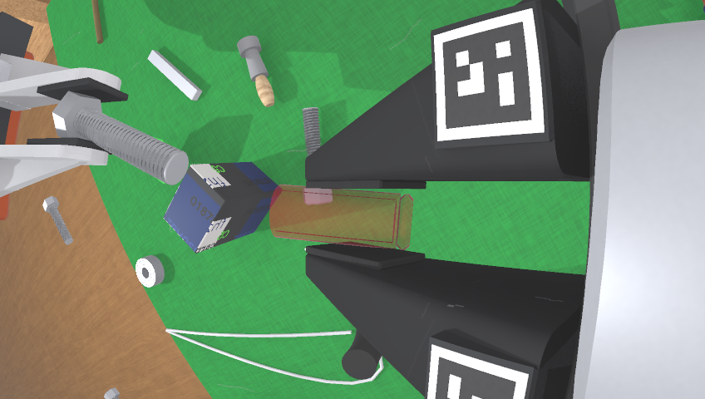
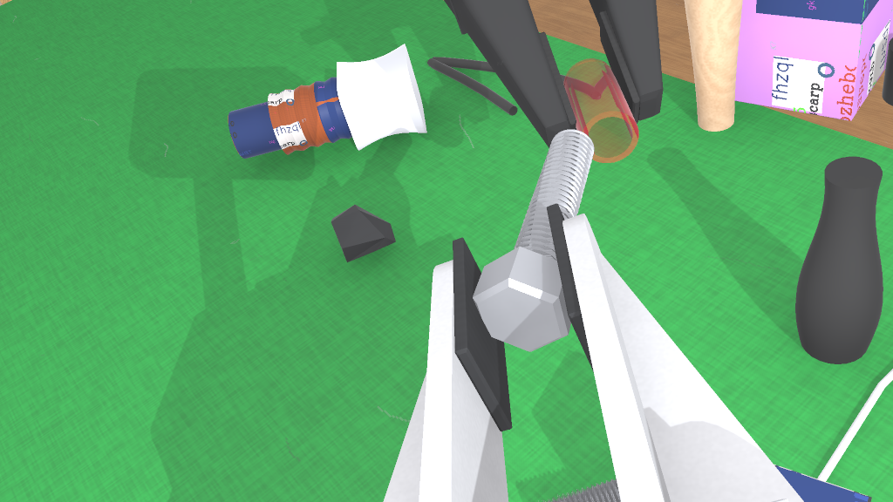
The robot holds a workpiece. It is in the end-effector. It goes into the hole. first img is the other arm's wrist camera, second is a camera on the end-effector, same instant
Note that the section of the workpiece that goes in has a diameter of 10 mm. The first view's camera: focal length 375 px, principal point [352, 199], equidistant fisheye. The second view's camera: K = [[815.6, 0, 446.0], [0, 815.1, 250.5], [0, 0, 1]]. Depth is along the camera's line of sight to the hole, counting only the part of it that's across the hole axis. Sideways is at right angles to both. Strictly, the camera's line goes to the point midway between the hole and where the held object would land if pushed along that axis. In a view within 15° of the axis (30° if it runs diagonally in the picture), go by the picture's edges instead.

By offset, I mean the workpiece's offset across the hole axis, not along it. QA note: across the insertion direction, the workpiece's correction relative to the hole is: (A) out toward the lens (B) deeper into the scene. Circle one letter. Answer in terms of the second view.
B
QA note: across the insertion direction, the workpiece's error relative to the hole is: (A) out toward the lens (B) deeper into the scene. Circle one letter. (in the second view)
A
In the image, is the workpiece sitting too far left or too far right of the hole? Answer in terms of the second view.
Left
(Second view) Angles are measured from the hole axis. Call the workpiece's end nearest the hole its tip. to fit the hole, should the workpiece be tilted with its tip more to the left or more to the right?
left
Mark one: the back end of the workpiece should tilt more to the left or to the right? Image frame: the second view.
right
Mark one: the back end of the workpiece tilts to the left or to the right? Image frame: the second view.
left
